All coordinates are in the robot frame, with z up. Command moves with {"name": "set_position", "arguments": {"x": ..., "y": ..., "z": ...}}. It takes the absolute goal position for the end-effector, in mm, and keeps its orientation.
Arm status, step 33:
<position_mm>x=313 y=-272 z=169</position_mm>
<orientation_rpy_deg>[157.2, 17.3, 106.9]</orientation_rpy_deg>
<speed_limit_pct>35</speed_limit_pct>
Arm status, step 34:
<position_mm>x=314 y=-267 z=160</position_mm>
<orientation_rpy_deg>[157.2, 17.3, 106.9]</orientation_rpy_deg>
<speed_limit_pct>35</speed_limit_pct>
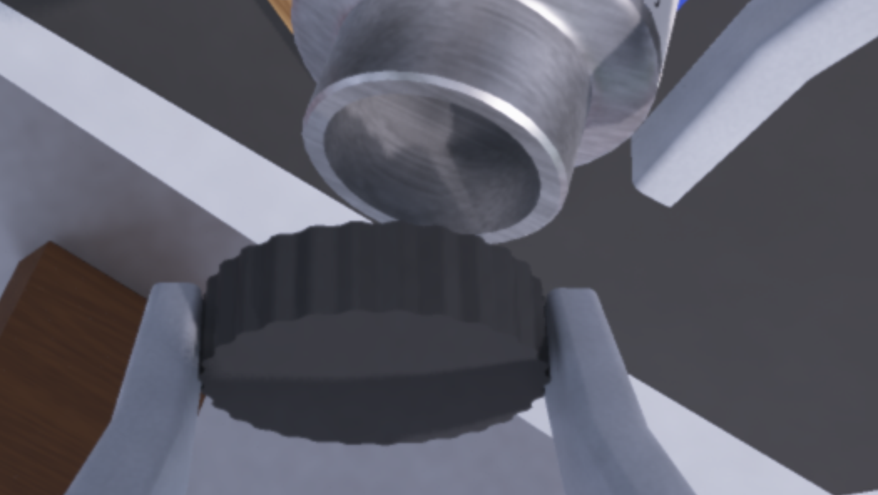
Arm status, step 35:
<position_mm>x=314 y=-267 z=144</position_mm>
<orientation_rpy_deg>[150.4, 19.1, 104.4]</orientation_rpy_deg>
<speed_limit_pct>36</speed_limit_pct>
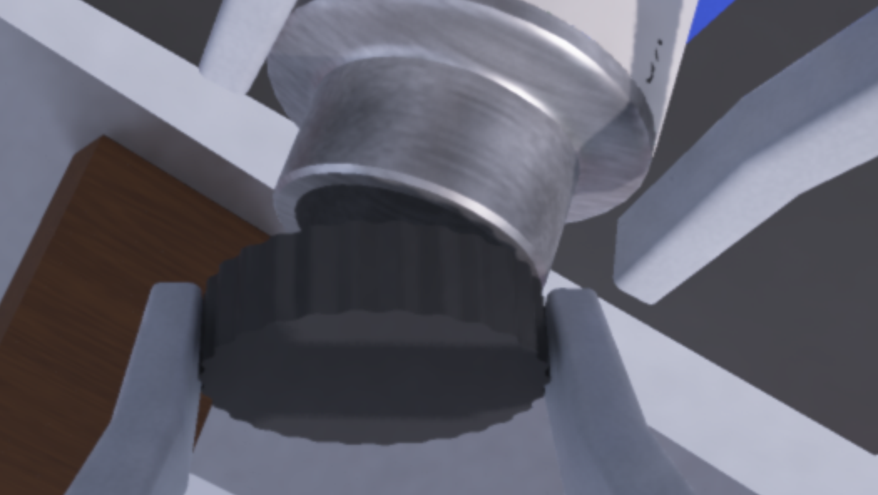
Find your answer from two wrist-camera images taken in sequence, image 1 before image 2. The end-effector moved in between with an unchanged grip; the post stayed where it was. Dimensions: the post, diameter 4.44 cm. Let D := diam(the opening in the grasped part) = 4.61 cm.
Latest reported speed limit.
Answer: 36%
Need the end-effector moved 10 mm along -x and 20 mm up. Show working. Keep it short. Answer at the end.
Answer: Now at x=314 y=-267 z=144
Move by x=-10 y=0 z=20
x: 314 - 10 = 304
y: -267 + 0 = -267
z: 144 + 20 = 164
=> {"name": "set_position", "arguments": {"x": 304, "y": -267, "z": 164}}
